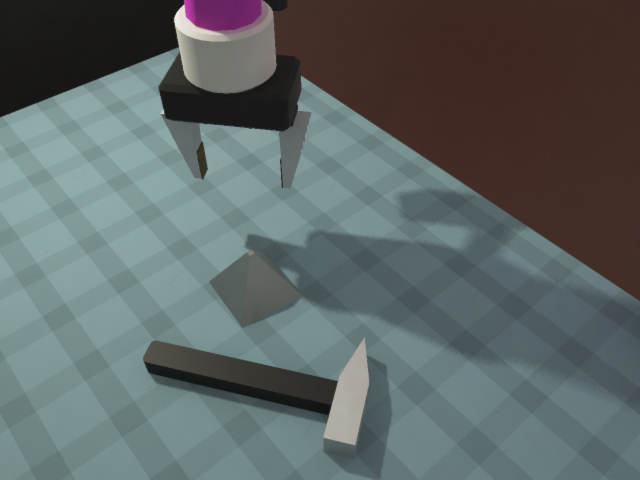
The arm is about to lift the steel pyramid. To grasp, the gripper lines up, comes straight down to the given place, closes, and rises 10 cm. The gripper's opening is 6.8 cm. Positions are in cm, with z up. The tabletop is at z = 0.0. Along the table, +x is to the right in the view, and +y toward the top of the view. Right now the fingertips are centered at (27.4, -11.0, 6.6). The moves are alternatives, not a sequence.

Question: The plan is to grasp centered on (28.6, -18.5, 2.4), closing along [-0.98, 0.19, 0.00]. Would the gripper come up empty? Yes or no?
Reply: Yes

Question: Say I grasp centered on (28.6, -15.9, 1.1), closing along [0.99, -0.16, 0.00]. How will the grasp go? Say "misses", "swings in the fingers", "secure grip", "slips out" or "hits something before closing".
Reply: slips out

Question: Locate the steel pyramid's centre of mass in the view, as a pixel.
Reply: (254, 279)

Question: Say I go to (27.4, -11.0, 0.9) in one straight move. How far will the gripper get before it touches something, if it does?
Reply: All the way

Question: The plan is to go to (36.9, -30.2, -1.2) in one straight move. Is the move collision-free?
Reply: No.
